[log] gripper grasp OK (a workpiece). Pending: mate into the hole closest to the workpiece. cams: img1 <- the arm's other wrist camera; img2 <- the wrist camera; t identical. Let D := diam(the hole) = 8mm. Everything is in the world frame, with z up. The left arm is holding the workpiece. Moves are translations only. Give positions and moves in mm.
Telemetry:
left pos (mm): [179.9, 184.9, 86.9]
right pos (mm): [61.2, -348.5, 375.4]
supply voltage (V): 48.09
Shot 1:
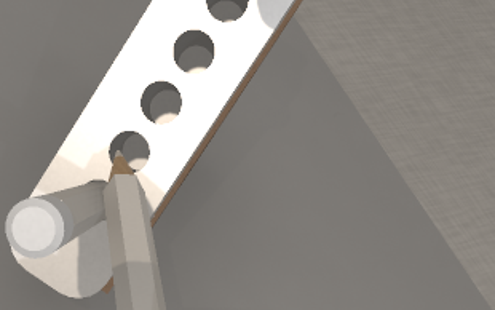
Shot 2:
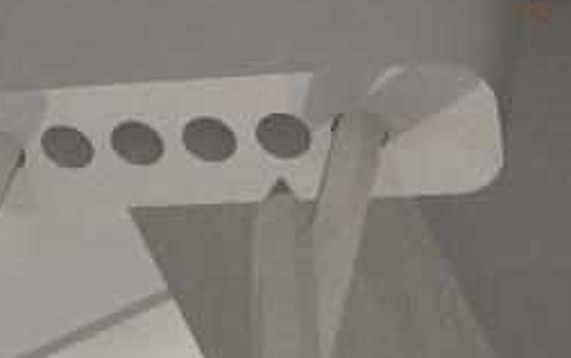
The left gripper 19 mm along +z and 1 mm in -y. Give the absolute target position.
[179.9, 183.9, 105.9]
